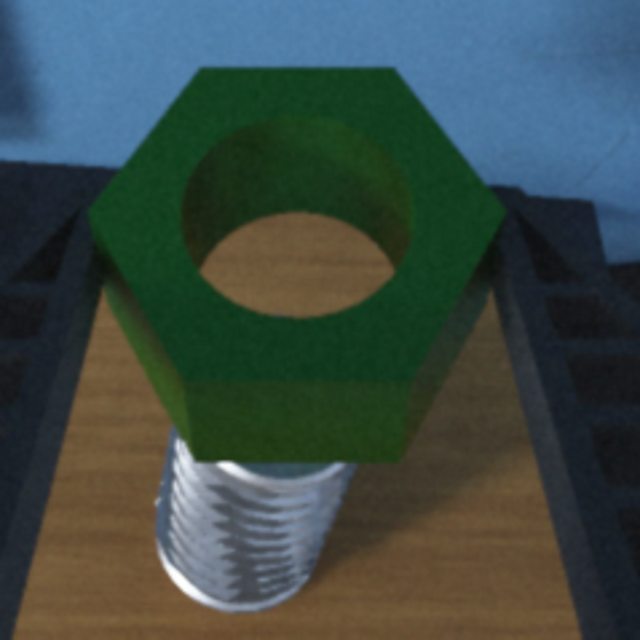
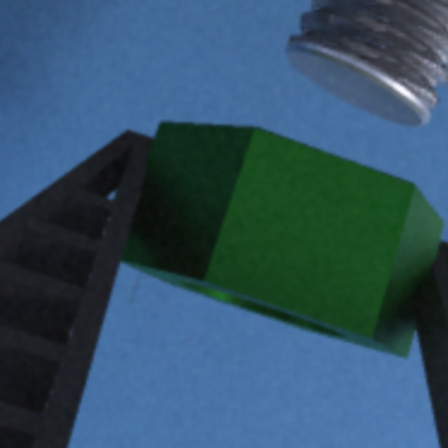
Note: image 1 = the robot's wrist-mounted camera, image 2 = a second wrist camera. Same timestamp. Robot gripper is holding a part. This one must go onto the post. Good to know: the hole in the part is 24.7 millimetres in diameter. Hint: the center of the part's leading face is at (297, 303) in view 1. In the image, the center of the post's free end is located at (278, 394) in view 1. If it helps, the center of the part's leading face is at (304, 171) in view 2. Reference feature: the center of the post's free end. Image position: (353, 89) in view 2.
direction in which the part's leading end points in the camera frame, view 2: [0.30, -0.91, 0.28]

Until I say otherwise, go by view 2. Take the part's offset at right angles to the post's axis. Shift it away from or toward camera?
Toward

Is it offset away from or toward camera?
Away
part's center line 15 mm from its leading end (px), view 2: (273, 271)
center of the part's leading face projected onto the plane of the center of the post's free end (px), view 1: (280, 362)
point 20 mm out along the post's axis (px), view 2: (289, 214)

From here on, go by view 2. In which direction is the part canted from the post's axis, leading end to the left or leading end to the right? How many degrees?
10° left

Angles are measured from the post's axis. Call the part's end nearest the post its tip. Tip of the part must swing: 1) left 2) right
2
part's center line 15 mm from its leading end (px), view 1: (297, 237)
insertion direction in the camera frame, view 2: [0.46, -0.86, 0.22]

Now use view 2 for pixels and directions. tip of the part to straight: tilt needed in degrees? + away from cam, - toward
-3°

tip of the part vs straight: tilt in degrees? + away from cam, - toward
+3°
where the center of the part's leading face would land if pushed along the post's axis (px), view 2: (345, 92)
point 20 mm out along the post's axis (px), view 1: (305, 304)
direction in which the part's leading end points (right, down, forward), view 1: [0.00, 0.65, 0.76]
